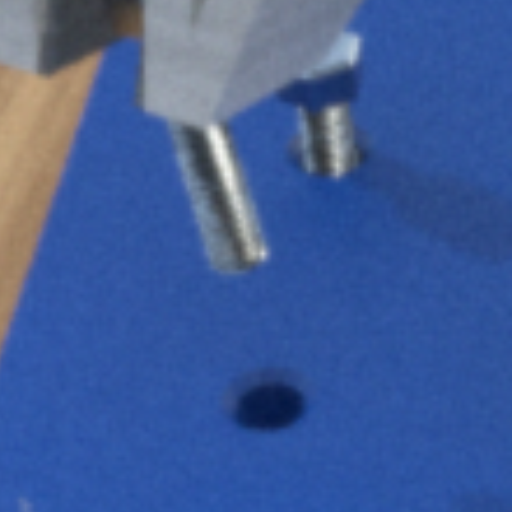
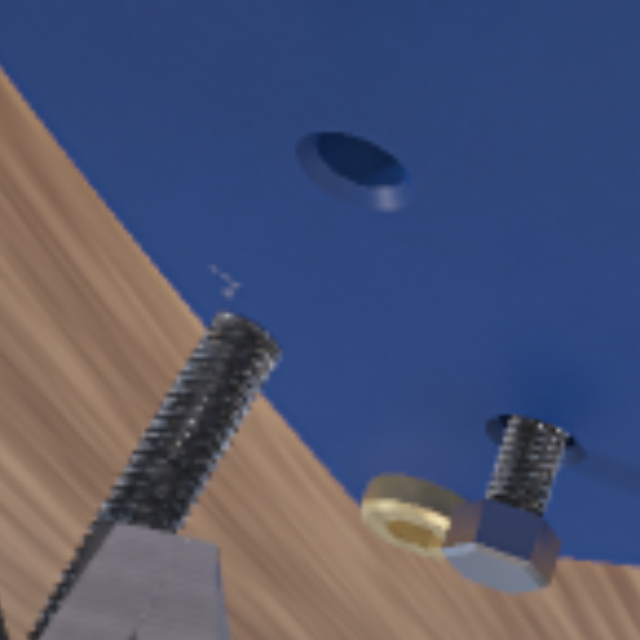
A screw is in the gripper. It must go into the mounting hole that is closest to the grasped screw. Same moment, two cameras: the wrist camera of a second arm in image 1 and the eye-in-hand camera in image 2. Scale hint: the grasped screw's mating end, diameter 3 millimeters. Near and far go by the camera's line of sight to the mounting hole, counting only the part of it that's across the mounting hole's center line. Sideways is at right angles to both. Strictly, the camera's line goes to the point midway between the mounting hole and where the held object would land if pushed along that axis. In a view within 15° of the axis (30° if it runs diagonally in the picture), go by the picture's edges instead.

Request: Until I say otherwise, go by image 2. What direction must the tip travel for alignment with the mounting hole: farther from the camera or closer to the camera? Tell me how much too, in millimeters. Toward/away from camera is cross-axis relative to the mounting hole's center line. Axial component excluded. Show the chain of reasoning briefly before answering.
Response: Image 2: tip at [249, 334], mounting hole at [354, 171]
Image 1: tip at [239, 258], mounting hole at [268, 398]
Let g be the gap along the axis, d the offset away from image 2's camera, and s the offset to the right in image 2
s ≈ -1.3 mm
In image 2 it looks 7.1 mm out along the axis: 0.86 g + 0.51 d + 0.01 s = 7.1
In image 1 it looks 7.3 mm out along the axis: 0.75 g - 0.39 d - 0.53 s = 7.3
Solving: g = 8.6 mm, d = -0.5 mm
=> 0.5 mm farther
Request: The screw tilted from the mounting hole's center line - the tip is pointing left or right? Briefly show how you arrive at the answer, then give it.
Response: Tip at [249, 334]
10 mm back along its center line: [116, 561]
If it were straight, that would be at [149, 575]
The difference has a component of 36.2 px left
At about 29.0 px/mm, that's 36.2 / 29.0 = 1.2 mm
Its back end leans asin(1.2 / 10) = 7° that way, so its tip points right
=> right
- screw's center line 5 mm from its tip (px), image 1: [215, 179]
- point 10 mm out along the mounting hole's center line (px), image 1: [244, 251]
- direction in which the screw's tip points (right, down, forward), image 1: [0.24, 0.82, 0.52]
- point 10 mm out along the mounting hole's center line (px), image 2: [264, 387]
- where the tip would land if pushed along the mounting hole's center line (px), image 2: [328, 152]
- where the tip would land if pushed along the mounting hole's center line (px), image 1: [259, 383]
